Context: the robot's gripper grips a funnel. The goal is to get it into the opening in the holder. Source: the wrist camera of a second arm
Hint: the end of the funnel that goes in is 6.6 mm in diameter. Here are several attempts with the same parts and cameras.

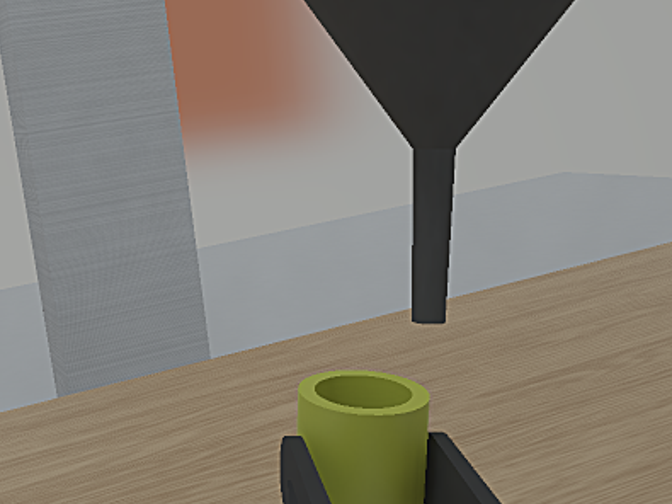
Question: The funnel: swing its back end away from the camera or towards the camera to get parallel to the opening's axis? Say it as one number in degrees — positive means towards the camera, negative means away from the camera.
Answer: 6
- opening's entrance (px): [362, 391]
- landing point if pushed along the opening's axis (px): [427, 334]
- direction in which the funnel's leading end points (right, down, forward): [0.00, 0.99, 0.11]

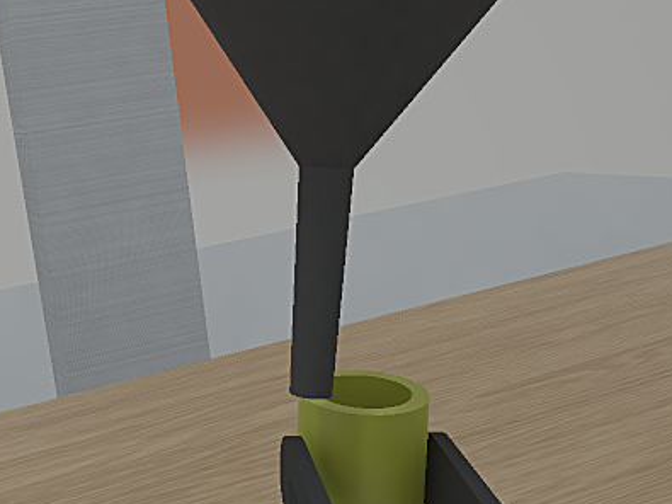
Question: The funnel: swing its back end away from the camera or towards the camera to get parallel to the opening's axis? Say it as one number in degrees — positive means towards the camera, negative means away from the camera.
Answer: 6
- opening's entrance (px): [362, 391]
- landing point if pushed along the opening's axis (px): [310, 419]
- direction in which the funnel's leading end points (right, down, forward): [-0.05, 0.99, 0.12]

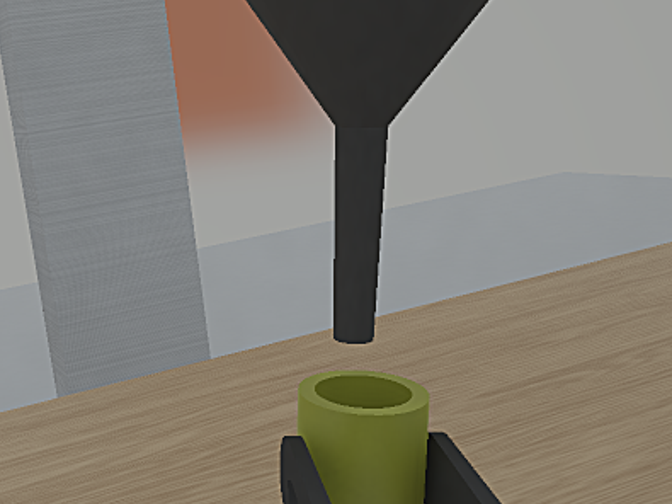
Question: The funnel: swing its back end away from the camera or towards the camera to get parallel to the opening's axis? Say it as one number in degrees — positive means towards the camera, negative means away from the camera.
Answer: 0
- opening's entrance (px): [362, 391]
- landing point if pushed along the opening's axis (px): [351, 393]
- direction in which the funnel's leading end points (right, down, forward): [0.01, 0.98, 0.21]

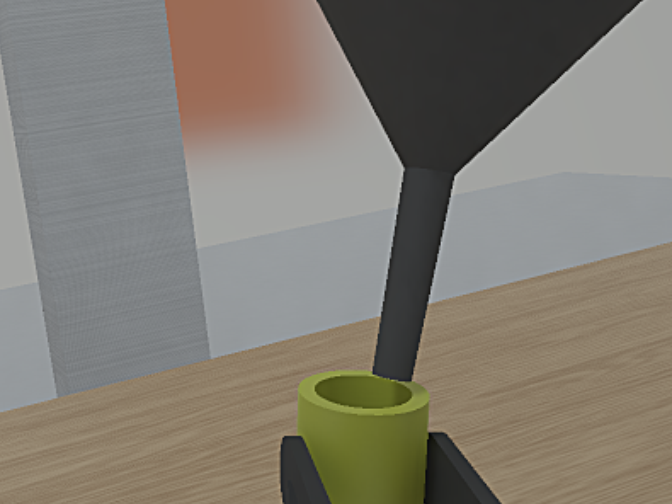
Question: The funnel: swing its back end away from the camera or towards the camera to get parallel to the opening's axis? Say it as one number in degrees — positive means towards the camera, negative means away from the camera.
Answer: 12
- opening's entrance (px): [362, 391]
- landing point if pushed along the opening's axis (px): [390, 391]
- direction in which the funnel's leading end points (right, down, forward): [-0.17, 0.98, 0.05]
